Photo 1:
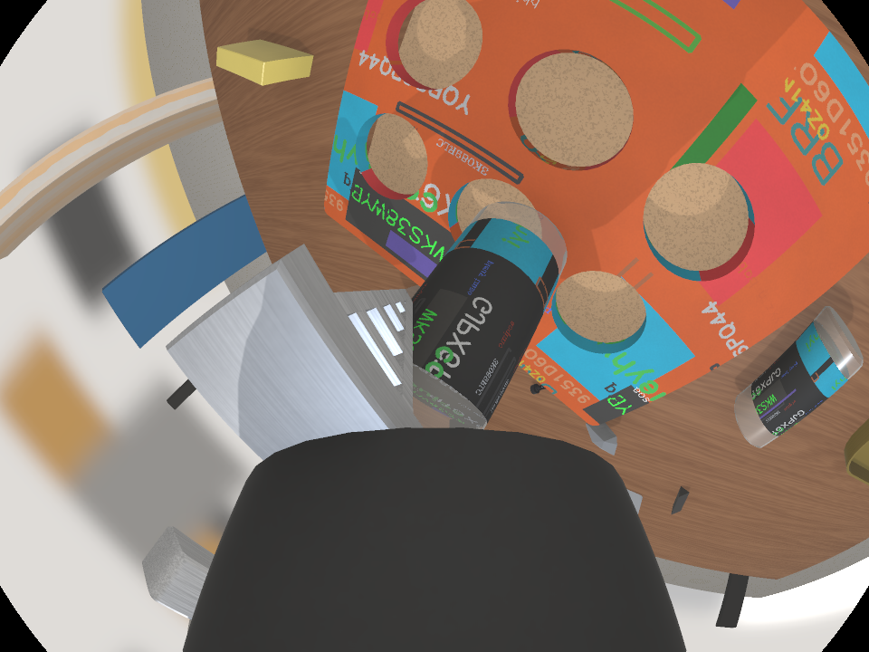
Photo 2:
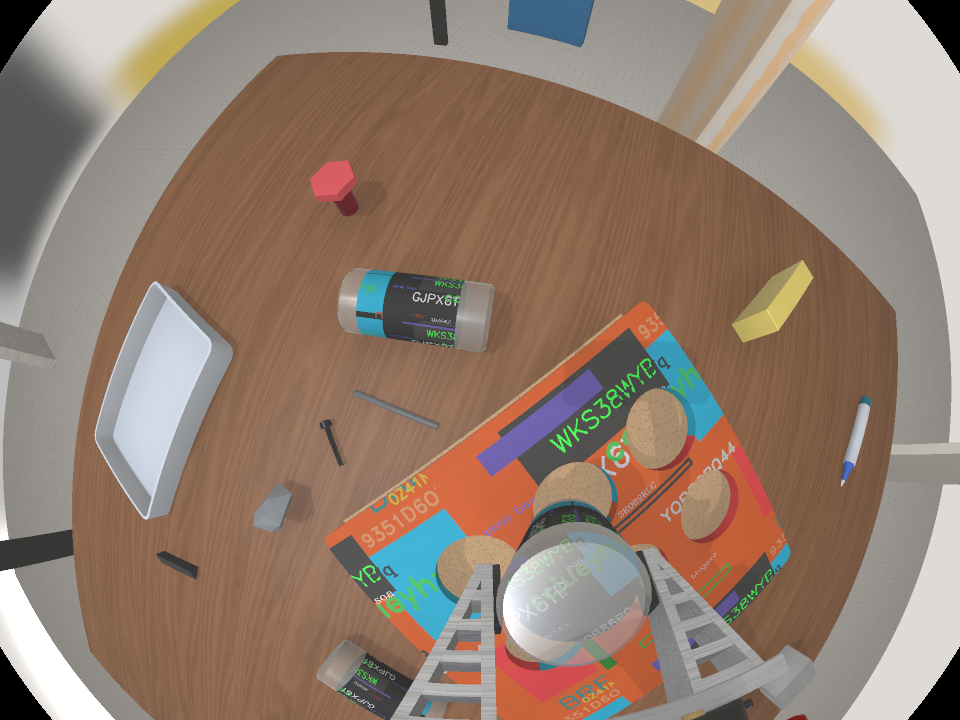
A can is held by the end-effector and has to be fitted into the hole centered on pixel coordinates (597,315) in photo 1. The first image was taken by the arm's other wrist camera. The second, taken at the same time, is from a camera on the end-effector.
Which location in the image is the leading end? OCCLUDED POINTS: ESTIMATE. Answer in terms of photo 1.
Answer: (520, 241)
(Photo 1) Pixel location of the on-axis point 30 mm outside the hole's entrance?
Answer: (583, 365)
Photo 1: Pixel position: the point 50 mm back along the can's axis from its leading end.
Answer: (454, 348)
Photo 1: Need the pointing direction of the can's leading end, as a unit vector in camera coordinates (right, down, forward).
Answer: [0.52, -0.76, 0.39]
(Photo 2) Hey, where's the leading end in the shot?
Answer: (568, 537)
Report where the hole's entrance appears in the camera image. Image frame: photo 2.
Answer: (479, 574)
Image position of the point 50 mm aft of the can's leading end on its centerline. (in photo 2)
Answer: (571, 569)
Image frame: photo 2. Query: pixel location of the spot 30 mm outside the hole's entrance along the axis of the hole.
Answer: (479, 605)
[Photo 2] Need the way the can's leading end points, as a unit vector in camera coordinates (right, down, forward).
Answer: [0.22, 0.29, 0.93]
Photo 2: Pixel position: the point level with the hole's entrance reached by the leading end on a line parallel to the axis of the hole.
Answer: (564, 532)
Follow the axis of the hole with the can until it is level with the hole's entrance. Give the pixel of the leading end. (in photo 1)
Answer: (526, 233)
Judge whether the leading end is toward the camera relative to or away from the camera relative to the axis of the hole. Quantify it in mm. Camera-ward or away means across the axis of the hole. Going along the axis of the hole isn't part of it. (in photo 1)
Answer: Toward, 19.8 mm
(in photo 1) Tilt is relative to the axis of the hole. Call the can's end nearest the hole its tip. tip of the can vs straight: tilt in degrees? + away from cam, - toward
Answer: -15°
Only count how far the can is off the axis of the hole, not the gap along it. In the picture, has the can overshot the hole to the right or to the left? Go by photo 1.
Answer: It has overshot to the left.
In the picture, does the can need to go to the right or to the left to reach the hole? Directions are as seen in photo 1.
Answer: It needs to go to the right.
